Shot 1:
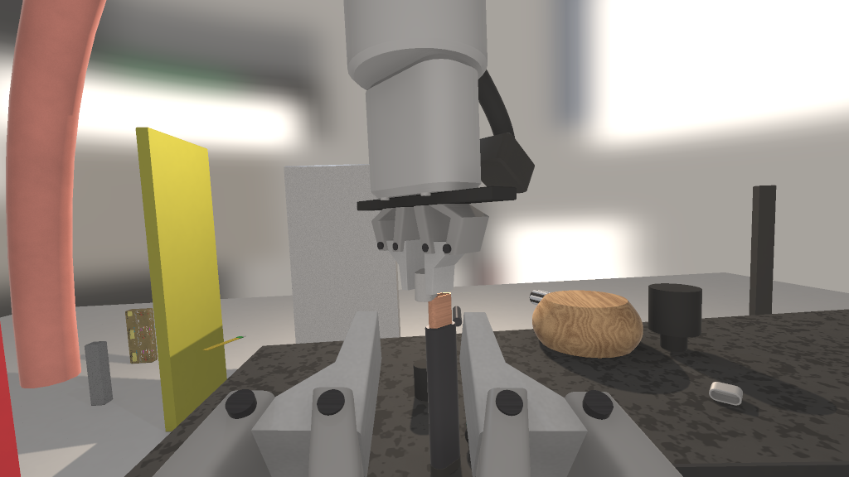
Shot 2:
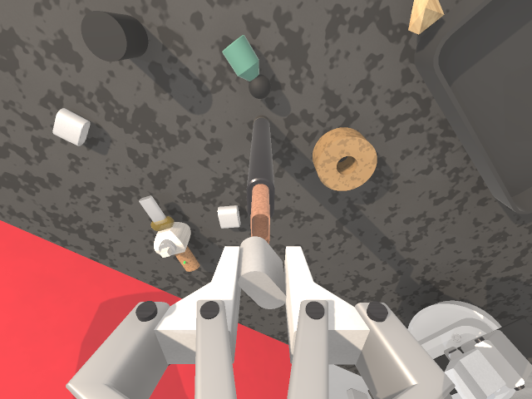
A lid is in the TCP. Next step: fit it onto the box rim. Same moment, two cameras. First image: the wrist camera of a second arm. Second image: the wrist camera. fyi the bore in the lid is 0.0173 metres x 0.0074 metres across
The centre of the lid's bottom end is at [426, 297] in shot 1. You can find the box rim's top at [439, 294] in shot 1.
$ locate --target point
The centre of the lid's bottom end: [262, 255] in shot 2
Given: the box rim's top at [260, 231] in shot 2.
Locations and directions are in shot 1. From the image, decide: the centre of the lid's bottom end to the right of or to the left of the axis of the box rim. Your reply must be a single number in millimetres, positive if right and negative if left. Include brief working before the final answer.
Leading end at [426, 297], box rim at [439, 294]
Gap along the axis ≈ 0.3 mm
Pushed straight on, it lands at [426, 298]
Its miss has a component of 13.1 px left
Scale that way ≈ 1.74 px/mm
Offset = 13.1 / 1.74 = 7.5 mm
Answer: -7.5

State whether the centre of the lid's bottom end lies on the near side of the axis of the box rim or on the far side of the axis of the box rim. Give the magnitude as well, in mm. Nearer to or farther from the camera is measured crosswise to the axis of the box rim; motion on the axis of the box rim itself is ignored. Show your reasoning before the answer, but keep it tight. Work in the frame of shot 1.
Shot 1: leading end at [426, 297], box rim at [439, 294]
Shot 2: leading end at [262, 255], box rim at [260, 231]
Let g be the gap along the axis, d the offset away from shot 1's camera, and s the offset to the right in shot 1
s ≈ -7.6 mm
In shot 1 it looks -1.4 mm out along the axis: 0.98 g + 0.21 d = -1.4
In shot 2 it looks 0.7 mm across the axis (right is positive): -0.73 d + 0.68 s = 0.7
Solving: g = 0.3 mm, d = -8.0 mm
Answer: near side, 8.0 mm

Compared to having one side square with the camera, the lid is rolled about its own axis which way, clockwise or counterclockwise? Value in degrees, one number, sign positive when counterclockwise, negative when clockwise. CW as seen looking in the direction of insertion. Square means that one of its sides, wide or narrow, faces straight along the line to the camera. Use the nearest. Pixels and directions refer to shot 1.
-16

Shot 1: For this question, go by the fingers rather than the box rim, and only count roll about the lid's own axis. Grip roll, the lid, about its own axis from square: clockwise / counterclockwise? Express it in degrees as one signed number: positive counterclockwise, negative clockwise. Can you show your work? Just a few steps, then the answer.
Across its leading end, its midline runs from [418, 297] to [434, 298]
Square in the fingers, that would run from [420, 296] to [432, 299]
So it's rolled about 32° counterclockwise
Answer: 32

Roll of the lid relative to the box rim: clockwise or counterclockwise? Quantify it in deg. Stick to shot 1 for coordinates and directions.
counterclockwise, 32°

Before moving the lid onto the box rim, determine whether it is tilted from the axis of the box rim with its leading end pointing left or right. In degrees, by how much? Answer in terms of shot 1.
left, 1°
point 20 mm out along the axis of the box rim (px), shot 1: [438, 261]
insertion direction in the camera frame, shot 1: [0.04, 1.00, 0.08]
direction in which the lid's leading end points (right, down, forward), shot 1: [0.02, 1.00, 0.10]
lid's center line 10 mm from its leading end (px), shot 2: [262, 277]
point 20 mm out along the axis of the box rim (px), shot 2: [259, 278]
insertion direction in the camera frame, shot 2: [-0.01, -0.54, 0.84]
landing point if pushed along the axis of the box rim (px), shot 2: [262, 254]

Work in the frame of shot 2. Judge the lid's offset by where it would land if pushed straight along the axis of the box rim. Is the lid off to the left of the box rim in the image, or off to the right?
It's off to the right.
